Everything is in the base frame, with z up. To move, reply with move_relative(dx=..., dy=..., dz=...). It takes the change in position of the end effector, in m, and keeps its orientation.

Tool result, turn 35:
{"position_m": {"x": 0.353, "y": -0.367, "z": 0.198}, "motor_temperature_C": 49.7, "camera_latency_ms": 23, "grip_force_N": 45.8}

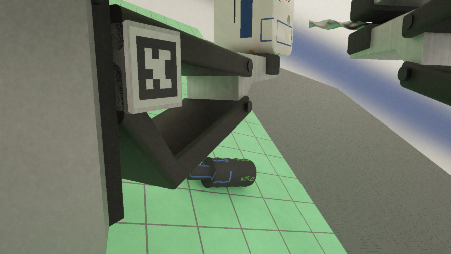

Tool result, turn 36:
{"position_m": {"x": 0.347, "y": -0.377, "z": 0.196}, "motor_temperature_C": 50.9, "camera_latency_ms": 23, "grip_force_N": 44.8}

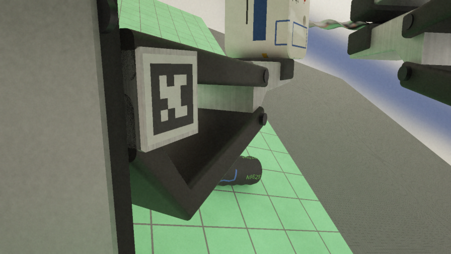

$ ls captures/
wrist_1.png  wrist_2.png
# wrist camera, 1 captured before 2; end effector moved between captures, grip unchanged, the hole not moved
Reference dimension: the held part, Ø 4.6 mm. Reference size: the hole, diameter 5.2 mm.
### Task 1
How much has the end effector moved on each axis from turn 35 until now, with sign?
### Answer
{"x": -0.006, "y": -0.010, "z": -0.002}

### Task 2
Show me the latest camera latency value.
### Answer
23 ms

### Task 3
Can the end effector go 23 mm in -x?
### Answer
move_relative(dx=-0.023, dy=0.000, dz=0.000)
